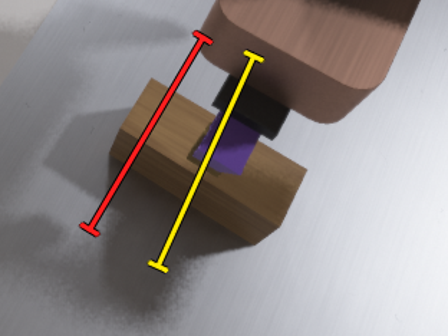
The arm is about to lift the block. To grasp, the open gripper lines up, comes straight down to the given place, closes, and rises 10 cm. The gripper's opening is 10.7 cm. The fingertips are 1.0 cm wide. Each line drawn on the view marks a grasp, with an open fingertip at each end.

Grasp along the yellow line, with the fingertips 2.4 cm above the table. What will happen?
It's held firmly, and lifts cleanly.
